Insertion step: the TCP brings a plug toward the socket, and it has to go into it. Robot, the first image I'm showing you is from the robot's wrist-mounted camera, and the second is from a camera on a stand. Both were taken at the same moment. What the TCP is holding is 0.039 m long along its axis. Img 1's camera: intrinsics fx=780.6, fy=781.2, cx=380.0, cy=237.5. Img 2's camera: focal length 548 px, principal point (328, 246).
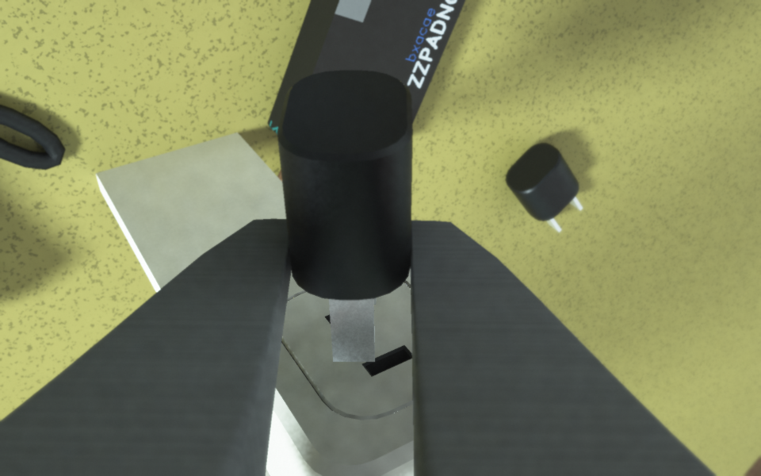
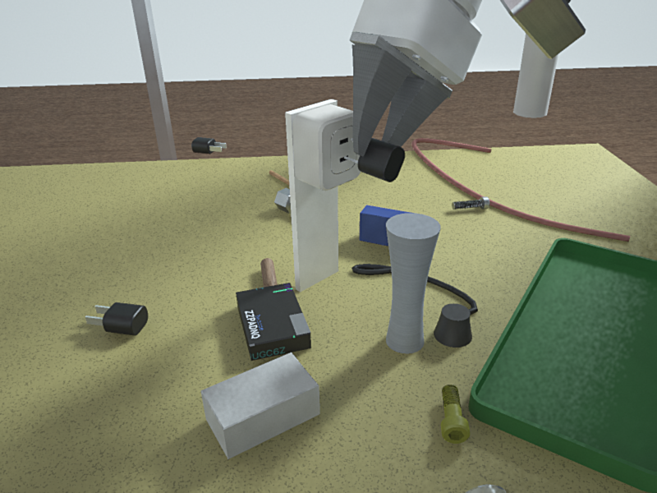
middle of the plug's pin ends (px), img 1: (355, 330)
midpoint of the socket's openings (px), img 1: (368, 336)
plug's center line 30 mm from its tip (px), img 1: (349, 170)
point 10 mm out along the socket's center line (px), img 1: (366, 290)
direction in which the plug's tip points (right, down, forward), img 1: [0.01, 0.79, 0.61]
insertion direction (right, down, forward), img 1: [0.02, 0.79, 0.61]
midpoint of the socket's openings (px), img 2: (343, 150)
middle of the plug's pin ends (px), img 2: (350, 149)
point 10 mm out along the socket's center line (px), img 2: (354, 154)
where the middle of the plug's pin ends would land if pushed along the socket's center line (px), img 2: (346, 148)
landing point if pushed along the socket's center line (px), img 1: (356, 345)

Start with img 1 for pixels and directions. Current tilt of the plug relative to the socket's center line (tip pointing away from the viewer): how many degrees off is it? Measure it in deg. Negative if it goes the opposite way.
0

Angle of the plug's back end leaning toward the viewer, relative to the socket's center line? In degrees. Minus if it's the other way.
0

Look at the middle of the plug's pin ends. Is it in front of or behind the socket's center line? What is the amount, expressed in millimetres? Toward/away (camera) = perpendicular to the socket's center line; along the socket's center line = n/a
in front, 2 mm

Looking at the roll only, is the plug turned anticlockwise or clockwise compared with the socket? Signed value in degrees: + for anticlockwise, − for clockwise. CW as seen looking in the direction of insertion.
-31

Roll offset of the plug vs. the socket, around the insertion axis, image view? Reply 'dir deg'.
cw 31

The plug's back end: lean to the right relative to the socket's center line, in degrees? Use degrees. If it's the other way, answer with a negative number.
0

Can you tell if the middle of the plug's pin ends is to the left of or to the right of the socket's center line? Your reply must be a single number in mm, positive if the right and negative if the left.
-2

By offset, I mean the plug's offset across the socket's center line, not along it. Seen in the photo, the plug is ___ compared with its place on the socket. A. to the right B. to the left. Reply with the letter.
B

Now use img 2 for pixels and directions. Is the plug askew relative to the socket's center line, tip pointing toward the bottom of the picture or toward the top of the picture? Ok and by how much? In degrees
0°
